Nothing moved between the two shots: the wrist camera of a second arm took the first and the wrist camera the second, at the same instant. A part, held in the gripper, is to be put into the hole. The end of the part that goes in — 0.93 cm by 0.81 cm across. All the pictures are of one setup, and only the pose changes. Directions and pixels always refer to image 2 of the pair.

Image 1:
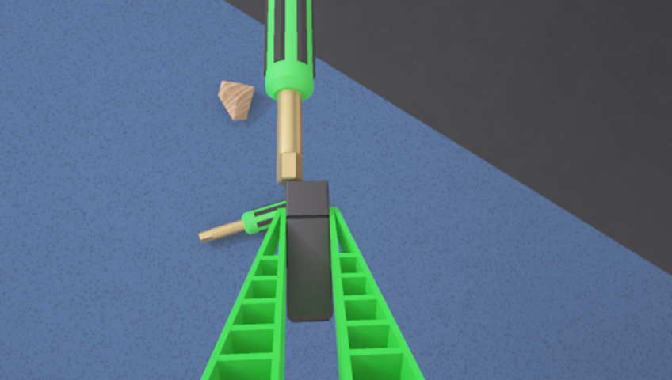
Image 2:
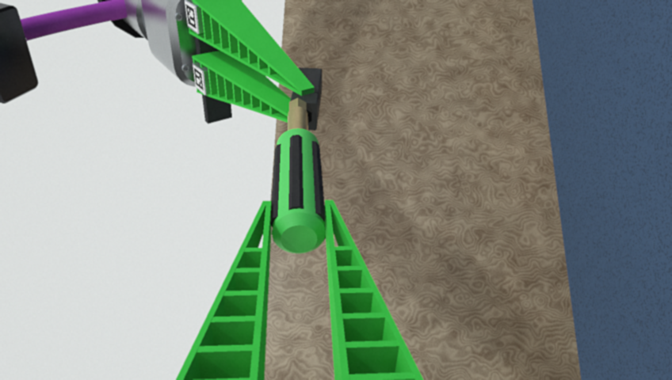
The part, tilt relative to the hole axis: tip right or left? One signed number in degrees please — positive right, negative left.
-5.6
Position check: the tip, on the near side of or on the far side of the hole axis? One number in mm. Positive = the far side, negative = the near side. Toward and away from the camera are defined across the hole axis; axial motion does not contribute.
-5.5
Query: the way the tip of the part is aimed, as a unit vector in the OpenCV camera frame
[-0.06, -0.58, 0.81]

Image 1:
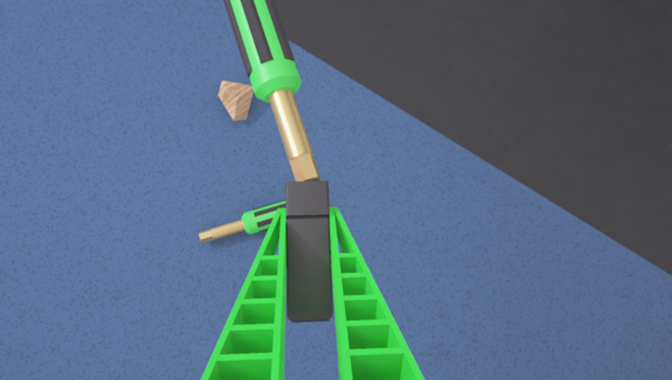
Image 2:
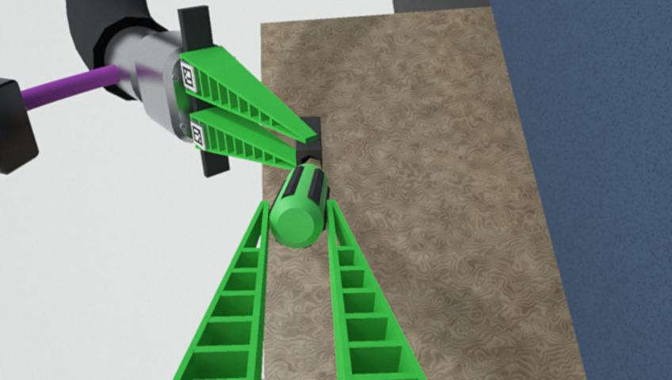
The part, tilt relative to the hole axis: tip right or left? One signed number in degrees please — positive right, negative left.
3.6
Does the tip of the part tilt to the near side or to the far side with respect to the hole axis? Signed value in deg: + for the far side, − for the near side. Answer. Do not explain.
16.1
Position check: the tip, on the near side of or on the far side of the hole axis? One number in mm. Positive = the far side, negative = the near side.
0.9
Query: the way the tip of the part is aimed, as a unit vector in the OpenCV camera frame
[0.01, -0.24, 0.97]
